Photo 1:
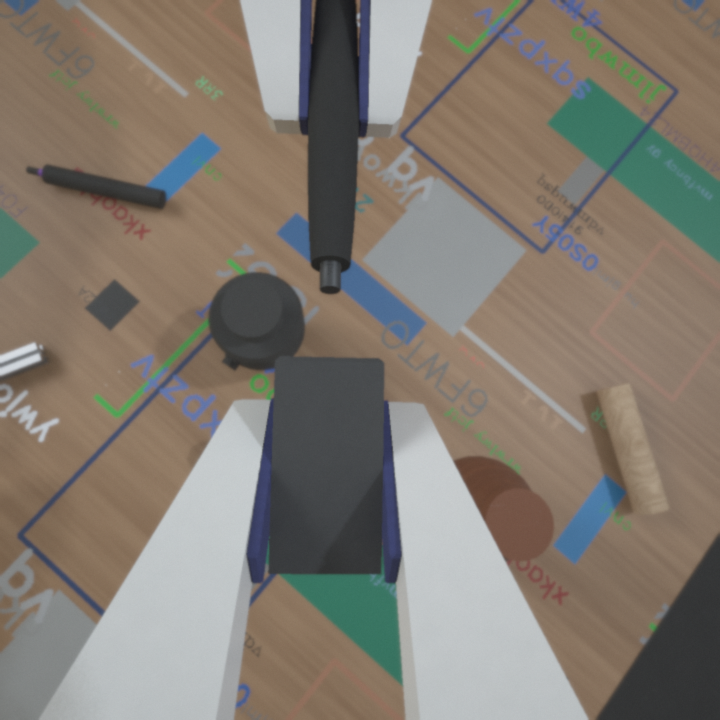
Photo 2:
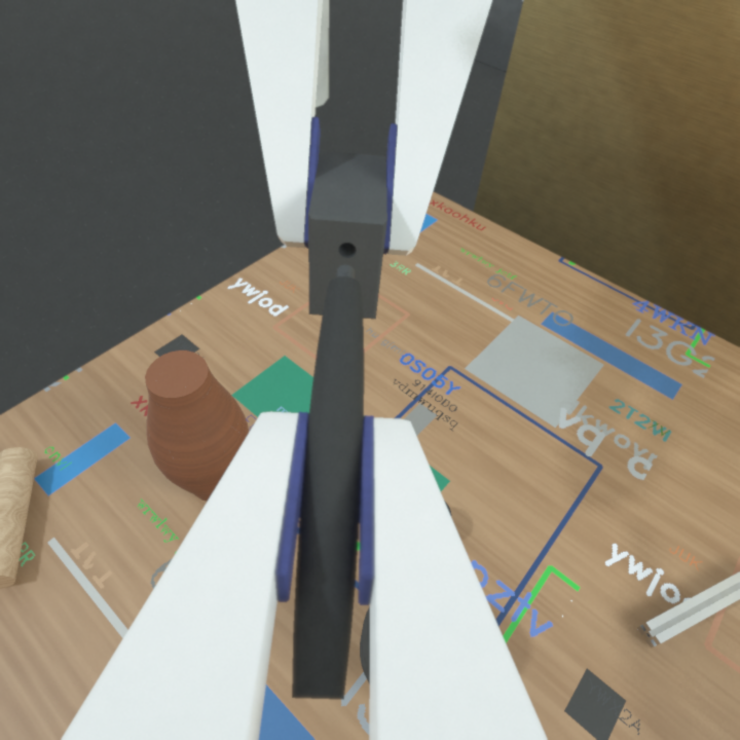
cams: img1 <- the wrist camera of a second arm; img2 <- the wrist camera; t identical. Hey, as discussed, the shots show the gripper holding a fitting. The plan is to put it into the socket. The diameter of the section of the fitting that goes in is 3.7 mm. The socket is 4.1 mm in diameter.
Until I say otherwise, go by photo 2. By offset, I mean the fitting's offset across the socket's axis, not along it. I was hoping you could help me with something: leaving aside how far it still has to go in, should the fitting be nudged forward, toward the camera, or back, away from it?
back

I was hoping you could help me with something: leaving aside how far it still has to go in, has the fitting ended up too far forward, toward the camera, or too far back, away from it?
forward

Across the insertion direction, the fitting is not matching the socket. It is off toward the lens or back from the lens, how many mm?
Toward the lens, 2.6 mm.

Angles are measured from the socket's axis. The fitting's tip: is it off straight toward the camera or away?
Toward, by 12°.

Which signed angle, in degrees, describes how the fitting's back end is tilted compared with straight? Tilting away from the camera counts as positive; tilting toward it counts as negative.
+12°

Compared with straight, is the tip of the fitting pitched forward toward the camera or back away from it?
The tip is pitched forward toward the camera.
